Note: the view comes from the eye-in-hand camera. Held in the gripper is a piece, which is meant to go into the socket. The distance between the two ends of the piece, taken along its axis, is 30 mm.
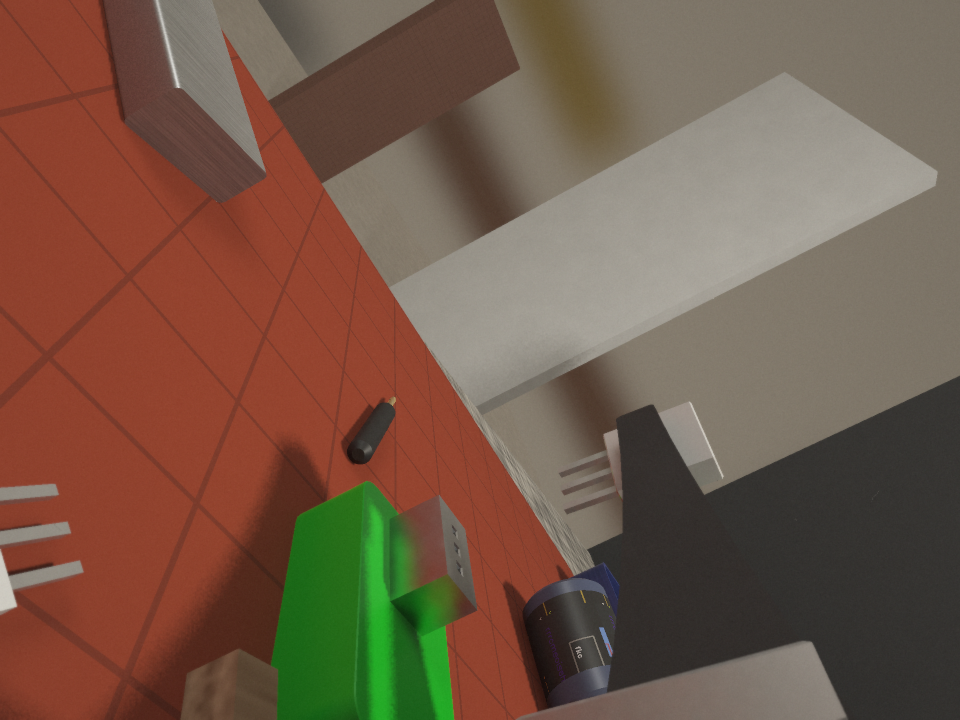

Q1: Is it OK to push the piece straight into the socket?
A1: Not yet. Tilt the piece's back end 5 deg toward the top of the picture and 7 deg away from the viewer, pivoting on its tip. Shift the piece 1.5 mm toward the bottom of the picture and 2.7 mm toward the viewer. Then push it straight in.
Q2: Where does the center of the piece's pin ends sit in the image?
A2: (562, 490)
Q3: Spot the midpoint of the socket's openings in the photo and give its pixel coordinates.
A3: (457, 549)
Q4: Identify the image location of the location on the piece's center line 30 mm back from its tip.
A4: (705, 438)
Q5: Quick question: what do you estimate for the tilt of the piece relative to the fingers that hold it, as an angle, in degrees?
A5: 90 deg
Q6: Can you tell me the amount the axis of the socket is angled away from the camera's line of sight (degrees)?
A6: 74 deg
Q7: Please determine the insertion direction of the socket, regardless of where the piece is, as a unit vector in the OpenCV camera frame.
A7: [-0.88, 0.46, 0.12]
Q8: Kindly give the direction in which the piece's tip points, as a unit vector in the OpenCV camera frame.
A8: [-0.88, 0.39, 0.26]
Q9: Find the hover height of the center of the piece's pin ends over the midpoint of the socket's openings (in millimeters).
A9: 24.5 mm
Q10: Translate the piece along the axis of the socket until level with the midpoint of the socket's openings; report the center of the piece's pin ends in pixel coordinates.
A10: (457, 540)
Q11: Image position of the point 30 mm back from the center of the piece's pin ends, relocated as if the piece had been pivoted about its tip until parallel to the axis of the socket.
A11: (697, 425)
